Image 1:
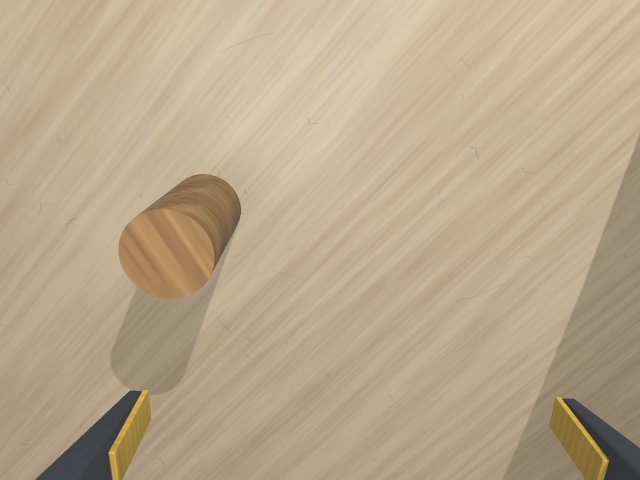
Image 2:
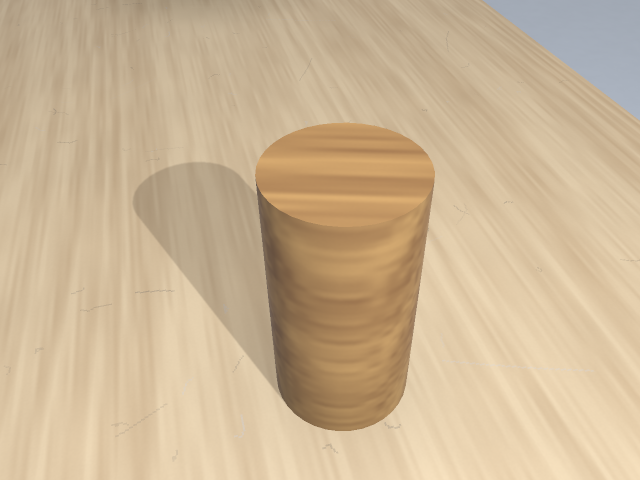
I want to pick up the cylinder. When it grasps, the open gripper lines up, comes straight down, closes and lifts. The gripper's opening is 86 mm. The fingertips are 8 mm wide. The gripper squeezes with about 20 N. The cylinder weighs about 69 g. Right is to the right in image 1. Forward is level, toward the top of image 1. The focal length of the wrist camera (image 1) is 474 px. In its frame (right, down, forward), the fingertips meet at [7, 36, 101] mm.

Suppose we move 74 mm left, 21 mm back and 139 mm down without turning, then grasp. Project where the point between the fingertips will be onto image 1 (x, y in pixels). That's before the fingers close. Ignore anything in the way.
[183, 262]

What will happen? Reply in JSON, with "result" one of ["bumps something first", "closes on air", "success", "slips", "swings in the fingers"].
{"result": "success"}
